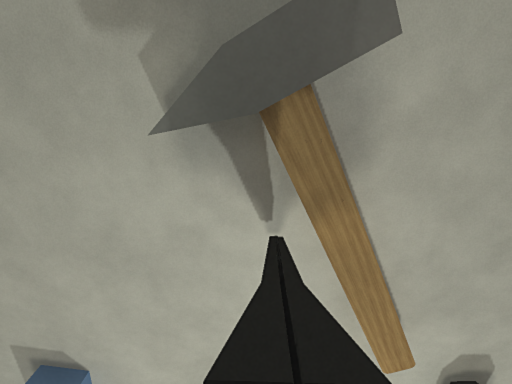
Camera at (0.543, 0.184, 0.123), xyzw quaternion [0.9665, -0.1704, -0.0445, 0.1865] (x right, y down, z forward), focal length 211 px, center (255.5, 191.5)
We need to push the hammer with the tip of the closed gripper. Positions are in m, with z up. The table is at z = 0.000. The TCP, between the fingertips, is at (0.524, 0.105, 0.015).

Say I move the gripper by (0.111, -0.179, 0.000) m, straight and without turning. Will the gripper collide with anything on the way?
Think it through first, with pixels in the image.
Path of the gripper's tip: (275, 246) to (470, 379)
Height above the table: 0.015 m to 0.015 m
After 0.043 m, a finger hits the hammer at (338, 278).
Answer: Yes.

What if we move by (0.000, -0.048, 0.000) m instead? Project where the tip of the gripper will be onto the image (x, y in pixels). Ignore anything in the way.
(297, 301)

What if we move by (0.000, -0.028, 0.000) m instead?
(288, 279)

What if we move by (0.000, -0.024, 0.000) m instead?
(286, 274)
